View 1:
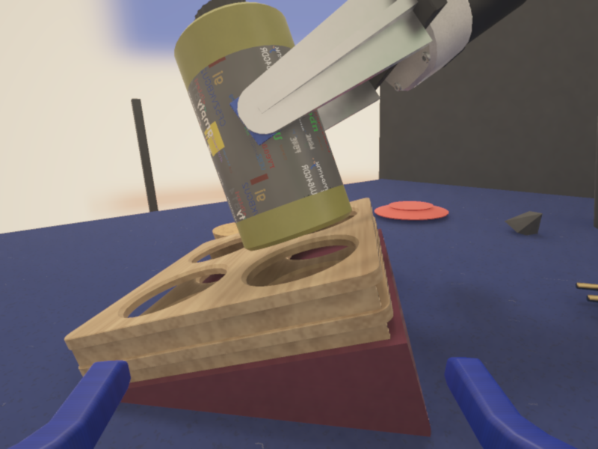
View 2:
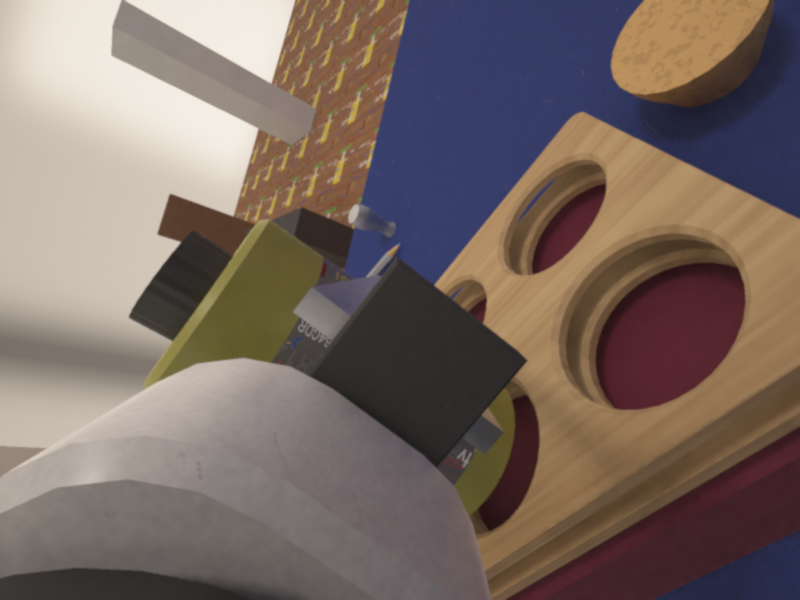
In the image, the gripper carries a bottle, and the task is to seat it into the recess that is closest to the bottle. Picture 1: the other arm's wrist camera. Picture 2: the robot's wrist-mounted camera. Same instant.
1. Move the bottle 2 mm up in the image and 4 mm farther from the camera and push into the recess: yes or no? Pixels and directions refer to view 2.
No. Swing the bottle's rear end 8 degrees down in the image and 3 degrees farther from the camera, pivoting on its leading end. Then make that move, and push it straight in.
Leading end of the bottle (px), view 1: [299, 232]
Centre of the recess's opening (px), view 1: [299, 257]
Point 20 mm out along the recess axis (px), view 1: [287, 220]
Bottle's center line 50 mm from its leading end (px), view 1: [265, 137]
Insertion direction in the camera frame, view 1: [0.30, 0.93, 0.19]
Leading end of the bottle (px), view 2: [456, 445]
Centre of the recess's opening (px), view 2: [477, 448]
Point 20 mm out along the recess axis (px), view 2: [435, 432]
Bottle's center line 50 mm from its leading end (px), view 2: [346, 380]
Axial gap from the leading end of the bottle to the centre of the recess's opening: 12 mm
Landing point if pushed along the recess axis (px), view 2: [482, 454]
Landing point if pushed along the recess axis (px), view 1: [306, 254]

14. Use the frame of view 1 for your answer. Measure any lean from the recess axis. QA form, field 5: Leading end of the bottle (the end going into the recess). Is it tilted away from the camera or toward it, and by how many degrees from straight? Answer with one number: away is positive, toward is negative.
-8°
